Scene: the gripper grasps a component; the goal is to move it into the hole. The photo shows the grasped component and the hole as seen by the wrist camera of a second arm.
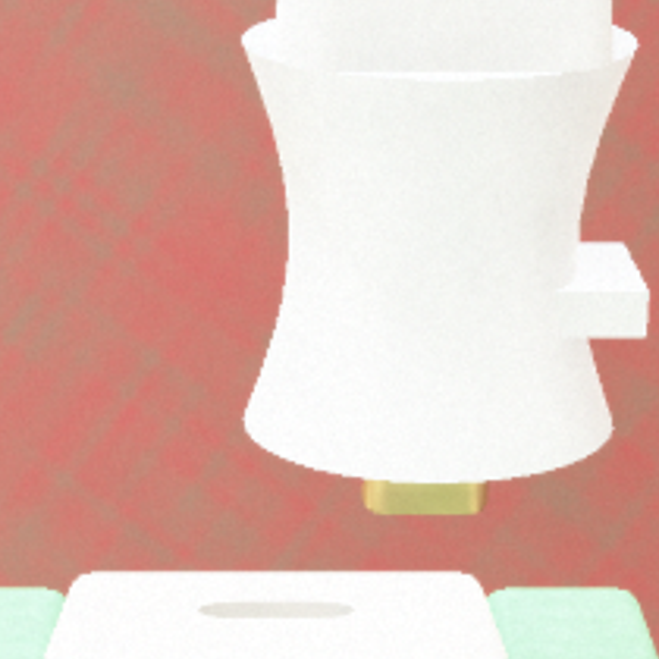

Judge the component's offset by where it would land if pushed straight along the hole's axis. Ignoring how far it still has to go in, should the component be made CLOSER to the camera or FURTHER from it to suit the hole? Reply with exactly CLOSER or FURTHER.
CLOSER
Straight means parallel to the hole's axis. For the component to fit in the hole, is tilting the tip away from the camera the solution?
No
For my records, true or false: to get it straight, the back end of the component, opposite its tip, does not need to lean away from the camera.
False
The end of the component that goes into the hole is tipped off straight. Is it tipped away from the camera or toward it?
away
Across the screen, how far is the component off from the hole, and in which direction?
7.4 mm to the right
